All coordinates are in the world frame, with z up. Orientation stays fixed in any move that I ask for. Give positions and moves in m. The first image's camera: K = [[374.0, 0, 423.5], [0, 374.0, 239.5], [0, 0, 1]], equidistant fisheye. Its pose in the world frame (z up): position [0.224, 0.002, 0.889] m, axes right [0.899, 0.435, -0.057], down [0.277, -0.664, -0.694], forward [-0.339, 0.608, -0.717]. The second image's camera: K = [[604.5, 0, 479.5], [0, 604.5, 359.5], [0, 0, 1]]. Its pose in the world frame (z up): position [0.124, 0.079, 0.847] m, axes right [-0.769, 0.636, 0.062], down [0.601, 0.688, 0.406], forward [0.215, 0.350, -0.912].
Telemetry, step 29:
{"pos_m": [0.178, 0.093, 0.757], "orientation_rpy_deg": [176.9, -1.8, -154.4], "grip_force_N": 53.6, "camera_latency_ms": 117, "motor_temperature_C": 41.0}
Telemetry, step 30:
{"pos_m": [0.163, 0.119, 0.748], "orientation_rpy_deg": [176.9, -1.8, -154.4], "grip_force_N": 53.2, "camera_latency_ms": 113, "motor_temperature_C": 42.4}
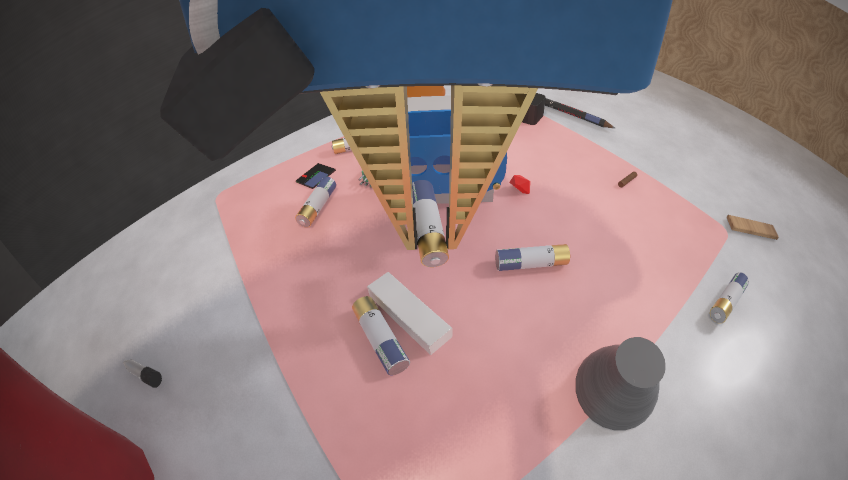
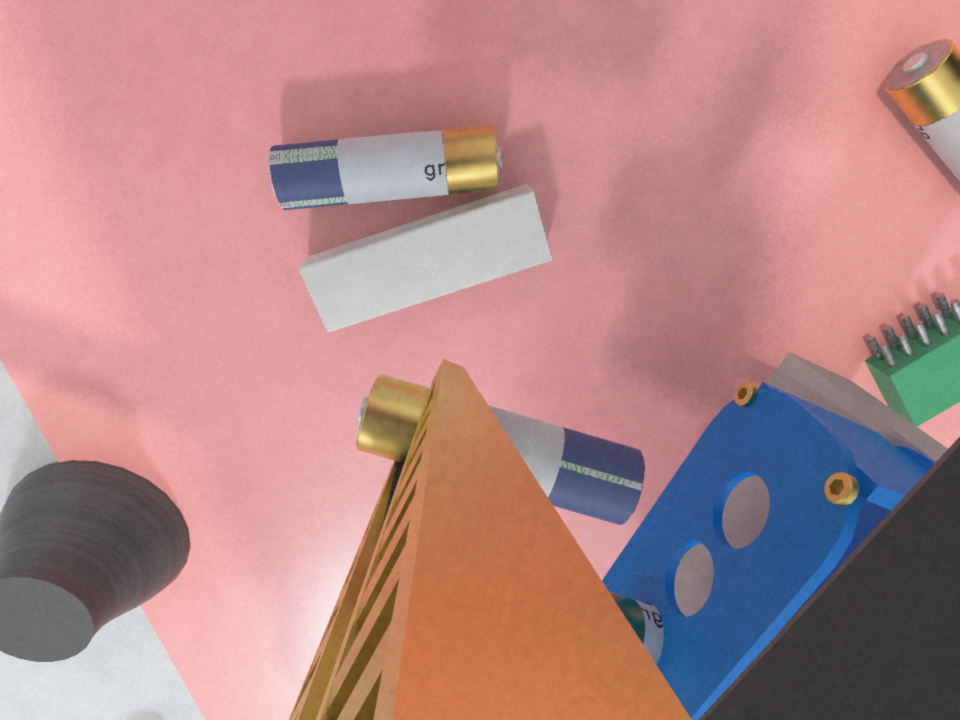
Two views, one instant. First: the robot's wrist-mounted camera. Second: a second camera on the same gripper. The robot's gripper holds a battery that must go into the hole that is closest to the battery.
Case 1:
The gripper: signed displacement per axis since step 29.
[-0.015, 0.026, -0.009]

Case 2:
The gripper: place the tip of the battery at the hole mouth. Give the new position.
[0.150, 0.138, 0.748]
